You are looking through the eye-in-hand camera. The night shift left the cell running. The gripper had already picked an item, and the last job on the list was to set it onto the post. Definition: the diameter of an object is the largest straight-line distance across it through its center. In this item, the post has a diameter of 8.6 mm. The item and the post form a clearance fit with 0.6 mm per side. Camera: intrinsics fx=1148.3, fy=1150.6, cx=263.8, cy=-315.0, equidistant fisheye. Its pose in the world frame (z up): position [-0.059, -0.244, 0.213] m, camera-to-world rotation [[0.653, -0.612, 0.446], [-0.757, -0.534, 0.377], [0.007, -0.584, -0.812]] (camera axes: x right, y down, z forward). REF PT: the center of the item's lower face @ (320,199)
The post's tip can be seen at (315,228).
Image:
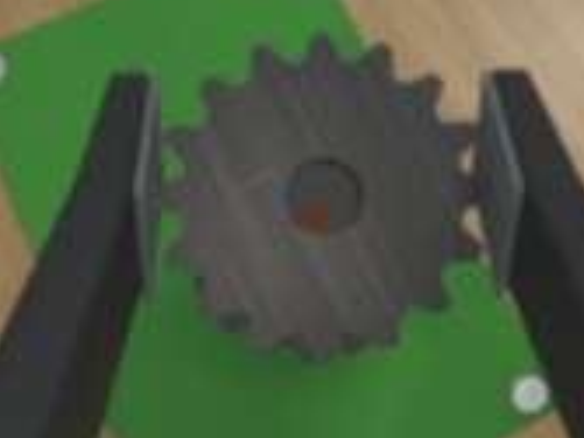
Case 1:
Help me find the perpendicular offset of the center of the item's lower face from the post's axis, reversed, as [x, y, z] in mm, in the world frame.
[1.5, 0.0, 0.0]
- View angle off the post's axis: 9°
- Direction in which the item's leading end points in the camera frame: [0.00, 0.47, 0.88]
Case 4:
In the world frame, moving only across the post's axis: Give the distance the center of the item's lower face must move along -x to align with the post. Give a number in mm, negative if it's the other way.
-2
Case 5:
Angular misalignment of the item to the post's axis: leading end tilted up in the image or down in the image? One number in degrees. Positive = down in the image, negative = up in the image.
-8
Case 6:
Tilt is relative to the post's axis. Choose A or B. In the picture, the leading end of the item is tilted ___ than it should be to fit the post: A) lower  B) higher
B
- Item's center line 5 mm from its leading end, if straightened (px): (322,192)
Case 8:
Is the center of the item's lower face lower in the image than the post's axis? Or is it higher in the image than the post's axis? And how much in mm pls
1 mm lower
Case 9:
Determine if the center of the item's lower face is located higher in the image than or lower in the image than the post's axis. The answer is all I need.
Lower
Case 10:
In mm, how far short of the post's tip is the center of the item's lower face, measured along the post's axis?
Unclear when looking along the axis: about 22 to 41 mm. A look from the side would help.
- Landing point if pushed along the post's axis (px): (309,235)
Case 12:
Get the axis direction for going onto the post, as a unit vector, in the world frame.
[0.00, 0.00, -1.00]
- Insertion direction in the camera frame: [-0.01, 0.58, 0.81]
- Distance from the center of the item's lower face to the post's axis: 2 mm
